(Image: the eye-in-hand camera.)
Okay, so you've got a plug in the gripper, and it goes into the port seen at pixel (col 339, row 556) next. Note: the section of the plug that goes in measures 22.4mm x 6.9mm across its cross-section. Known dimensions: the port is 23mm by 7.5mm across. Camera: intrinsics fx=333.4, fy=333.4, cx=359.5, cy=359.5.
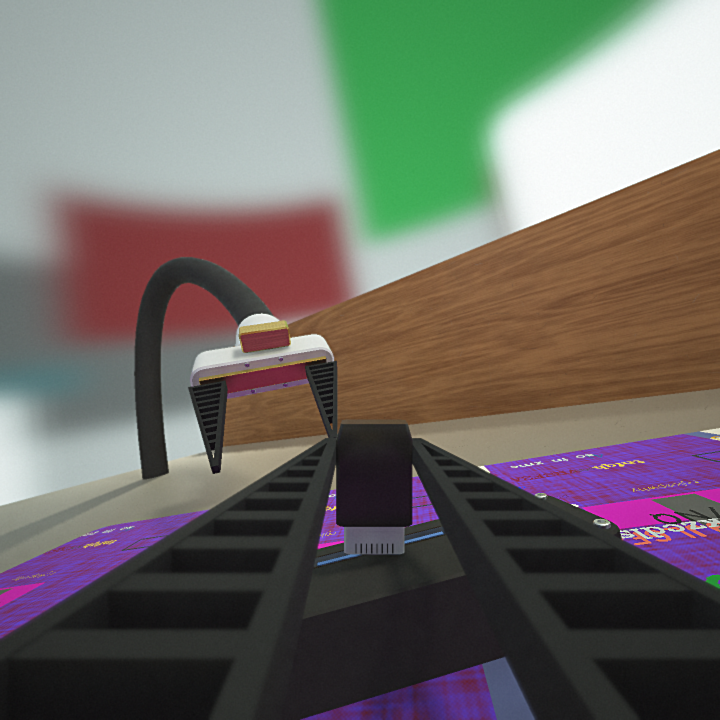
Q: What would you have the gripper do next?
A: Swing the plug's upper end 10° left and 7° to the far side, pivoting on its bottom. Turn it 6° counterclockwise, as seen from its upper end. Shift the plug 13.7 mm left and 10.6 mm to the far side. Then slide it straight in.

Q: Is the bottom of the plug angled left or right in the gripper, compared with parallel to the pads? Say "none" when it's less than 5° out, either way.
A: none

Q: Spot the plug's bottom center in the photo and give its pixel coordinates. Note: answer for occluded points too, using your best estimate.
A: (373, 549)

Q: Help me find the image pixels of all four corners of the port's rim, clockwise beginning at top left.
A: (311, 559), (366, 545), (368, 553), (310, 568)

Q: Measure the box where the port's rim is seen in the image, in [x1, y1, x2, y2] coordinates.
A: [310, 545, 368, 568]

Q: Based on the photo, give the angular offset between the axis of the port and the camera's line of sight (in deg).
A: 67

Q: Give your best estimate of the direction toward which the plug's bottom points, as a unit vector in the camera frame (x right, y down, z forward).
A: [0.00, 1.00, 0.00]

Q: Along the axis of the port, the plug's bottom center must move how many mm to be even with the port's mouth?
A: 4.1 mm

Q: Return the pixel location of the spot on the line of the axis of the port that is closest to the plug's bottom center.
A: (337, 545)

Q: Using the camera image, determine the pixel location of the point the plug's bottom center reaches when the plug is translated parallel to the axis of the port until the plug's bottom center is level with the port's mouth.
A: (376, 560)
